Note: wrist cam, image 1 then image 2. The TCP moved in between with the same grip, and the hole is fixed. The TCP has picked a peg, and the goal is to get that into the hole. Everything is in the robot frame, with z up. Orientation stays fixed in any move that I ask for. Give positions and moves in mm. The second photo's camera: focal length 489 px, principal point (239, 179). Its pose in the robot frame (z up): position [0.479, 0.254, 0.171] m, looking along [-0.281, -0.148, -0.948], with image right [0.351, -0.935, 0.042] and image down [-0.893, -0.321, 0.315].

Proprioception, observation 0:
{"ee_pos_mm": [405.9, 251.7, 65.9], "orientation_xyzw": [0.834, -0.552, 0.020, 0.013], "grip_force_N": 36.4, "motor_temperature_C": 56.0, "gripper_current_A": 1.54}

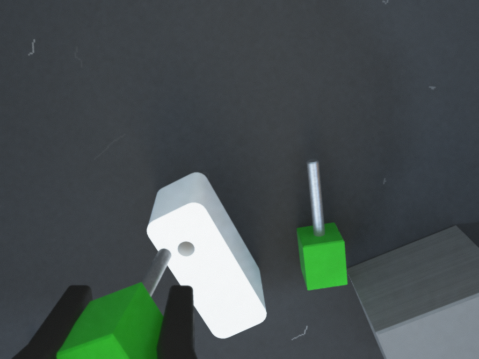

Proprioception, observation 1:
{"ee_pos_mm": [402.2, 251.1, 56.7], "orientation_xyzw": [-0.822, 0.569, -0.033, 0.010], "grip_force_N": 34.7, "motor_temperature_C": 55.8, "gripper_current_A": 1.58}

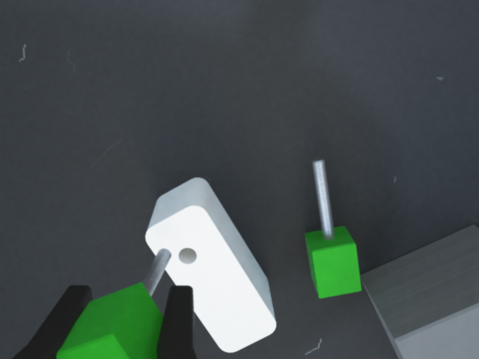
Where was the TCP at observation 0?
[405.9, 251.7, 65.9]
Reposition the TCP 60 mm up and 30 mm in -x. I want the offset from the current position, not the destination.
[-30.0, 0.0, 60.0]
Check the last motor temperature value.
55.8 C
